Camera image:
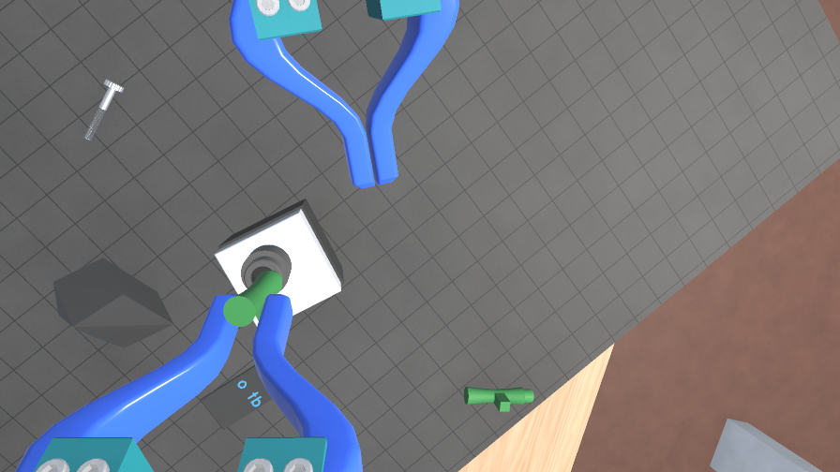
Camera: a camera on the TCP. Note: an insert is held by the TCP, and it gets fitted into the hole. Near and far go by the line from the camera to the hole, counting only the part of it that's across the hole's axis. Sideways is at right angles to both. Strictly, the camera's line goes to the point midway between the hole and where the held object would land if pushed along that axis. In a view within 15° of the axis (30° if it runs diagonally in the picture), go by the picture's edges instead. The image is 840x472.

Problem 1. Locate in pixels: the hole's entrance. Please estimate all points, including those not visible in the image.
[262, 277]
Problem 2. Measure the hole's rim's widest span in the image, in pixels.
23
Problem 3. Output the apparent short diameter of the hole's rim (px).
21
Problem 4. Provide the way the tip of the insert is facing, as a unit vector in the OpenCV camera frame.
[-0.01, -0.16, 0.99]
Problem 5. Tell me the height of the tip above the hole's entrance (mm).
2.9
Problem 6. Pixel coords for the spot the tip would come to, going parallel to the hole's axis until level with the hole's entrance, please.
[274, 277]
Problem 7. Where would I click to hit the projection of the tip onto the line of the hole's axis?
[261, 279]
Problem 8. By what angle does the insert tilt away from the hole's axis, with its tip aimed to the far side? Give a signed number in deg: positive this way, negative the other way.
-4
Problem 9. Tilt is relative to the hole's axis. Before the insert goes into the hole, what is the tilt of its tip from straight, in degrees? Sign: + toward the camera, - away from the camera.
+4°
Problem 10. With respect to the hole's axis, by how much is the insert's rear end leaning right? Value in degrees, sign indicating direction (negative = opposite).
-8
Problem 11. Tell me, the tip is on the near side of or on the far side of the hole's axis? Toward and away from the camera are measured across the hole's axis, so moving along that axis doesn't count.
Near side
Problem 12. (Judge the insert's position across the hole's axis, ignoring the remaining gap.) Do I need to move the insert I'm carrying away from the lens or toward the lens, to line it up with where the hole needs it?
I need to move it away from the lens.
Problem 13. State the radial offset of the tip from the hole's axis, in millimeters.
3.9
